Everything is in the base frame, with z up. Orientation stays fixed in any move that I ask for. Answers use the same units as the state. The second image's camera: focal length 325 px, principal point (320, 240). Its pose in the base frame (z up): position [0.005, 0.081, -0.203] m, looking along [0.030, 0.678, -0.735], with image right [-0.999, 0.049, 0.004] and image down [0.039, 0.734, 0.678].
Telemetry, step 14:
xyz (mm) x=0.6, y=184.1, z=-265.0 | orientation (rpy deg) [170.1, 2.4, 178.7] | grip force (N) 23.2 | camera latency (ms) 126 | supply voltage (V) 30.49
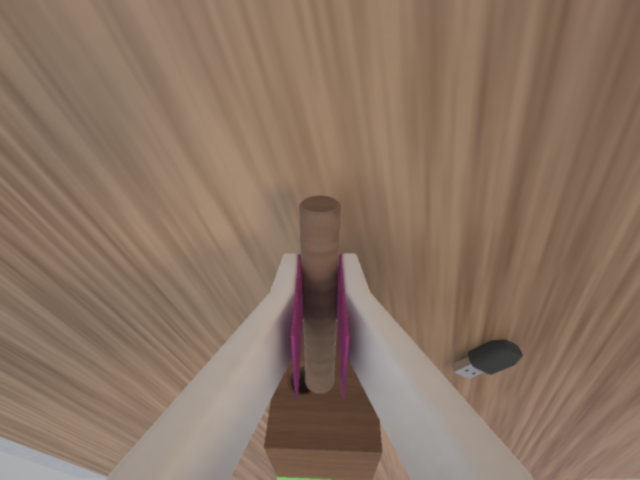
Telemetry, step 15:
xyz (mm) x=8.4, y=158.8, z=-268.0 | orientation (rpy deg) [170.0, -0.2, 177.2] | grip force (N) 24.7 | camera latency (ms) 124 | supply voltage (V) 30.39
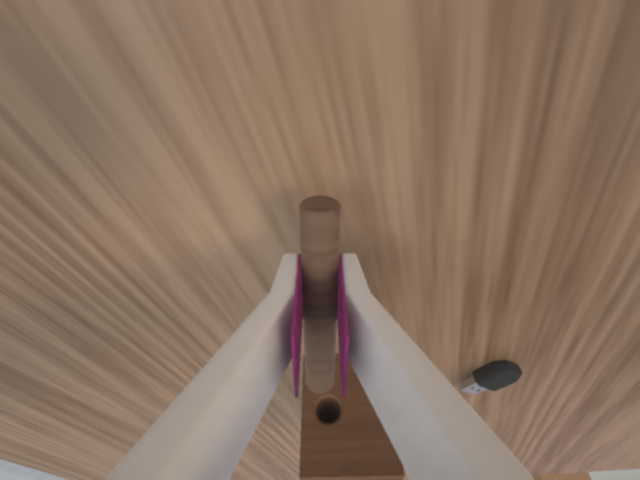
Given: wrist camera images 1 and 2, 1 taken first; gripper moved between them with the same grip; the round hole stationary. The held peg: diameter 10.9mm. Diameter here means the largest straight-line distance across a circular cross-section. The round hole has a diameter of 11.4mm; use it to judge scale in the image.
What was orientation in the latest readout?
[170.0, -0.2, 177.2]
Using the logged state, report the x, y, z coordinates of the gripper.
x=8.4, y=158.8, z=-268.0
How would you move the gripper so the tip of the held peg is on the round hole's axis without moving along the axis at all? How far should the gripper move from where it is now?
x=-2.1, y=0.0, z=-2.9
